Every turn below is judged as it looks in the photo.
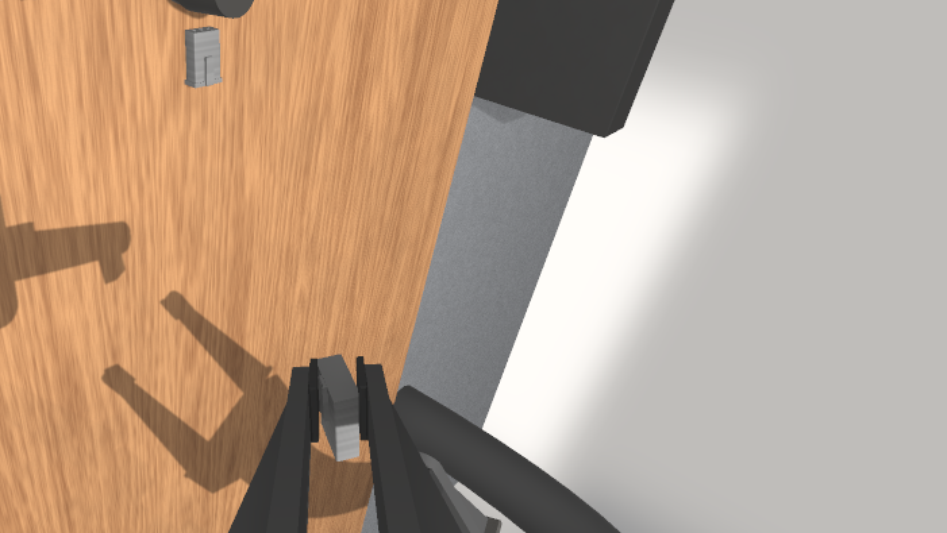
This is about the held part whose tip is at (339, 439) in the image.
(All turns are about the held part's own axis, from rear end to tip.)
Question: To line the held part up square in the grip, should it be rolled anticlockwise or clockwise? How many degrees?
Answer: clockwise, 15.8°
